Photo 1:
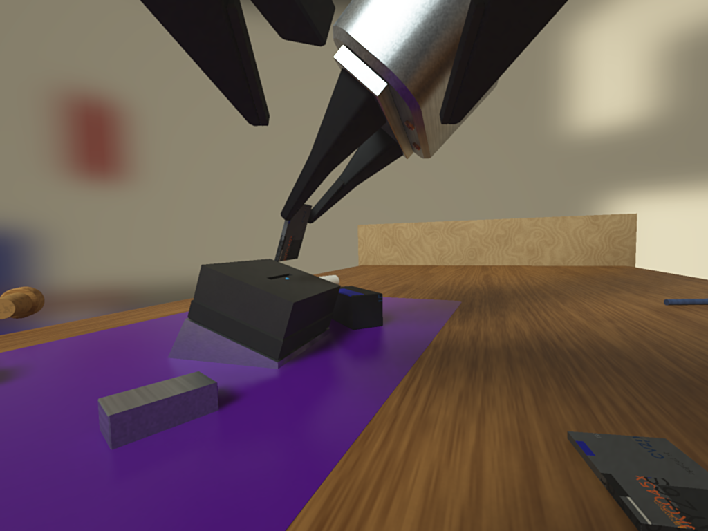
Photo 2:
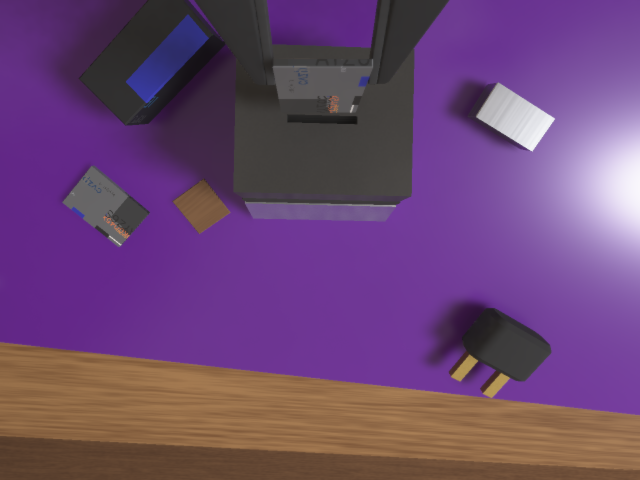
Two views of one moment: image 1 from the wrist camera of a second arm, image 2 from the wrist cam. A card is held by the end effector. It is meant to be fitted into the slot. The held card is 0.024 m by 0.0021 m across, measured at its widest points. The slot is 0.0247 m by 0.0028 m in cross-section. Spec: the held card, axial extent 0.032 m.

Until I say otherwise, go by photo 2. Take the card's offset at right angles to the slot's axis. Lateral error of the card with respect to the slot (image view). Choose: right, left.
Left
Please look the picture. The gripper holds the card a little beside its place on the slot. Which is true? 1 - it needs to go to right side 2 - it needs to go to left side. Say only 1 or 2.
1
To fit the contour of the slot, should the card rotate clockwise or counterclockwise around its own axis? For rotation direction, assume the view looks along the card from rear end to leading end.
clockwise
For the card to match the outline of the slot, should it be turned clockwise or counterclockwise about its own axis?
clockwise
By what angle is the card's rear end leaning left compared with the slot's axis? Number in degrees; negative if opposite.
-1
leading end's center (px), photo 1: [286, 259]
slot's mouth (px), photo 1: [280, 276]
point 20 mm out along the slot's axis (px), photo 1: [290, 241]
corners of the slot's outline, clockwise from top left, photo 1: [266, 277], [289, 273], [293, 275], [271, 279]
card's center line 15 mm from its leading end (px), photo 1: [293, 233]
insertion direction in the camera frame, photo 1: [-0.29, 0.94, 0.16]
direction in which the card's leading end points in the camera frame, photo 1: [-0.29, 0.94, 0.17]
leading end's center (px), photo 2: [318, 109]
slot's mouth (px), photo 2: [322, 119]
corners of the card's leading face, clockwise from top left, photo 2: [281, 106], [355, 106], [355, 112], [281, 112]
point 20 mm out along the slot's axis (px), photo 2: [324, 97]
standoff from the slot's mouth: 9.7 mm
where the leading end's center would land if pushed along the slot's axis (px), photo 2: [318, 119]
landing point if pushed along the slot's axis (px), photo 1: [282, 276]
